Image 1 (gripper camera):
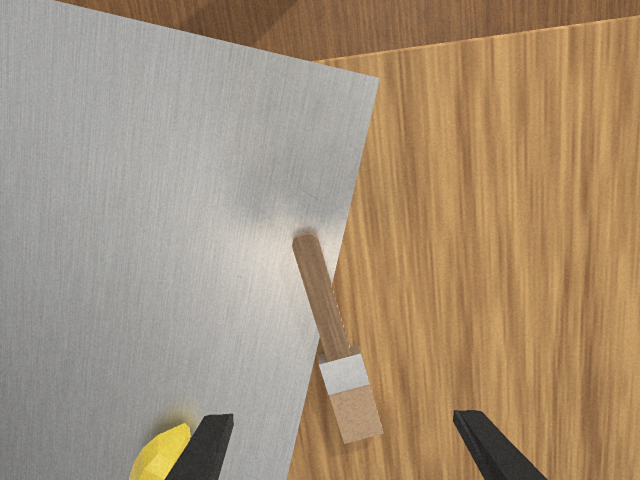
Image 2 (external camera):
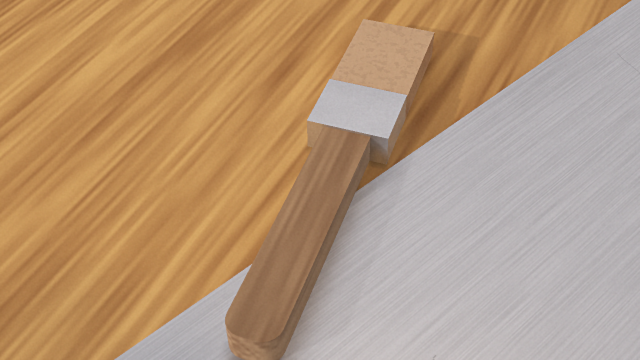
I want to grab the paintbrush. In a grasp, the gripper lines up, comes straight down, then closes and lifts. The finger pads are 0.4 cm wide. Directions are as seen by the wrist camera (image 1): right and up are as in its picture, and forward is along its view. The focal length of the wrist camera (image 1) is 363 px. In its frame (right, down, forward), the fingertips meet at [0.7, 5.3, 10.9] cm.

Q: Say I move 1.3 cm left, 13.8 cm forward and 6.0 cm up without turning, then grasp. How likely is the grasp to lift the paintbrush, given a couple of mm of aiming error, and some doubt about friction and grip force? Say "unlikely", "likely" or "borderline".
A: unlikely
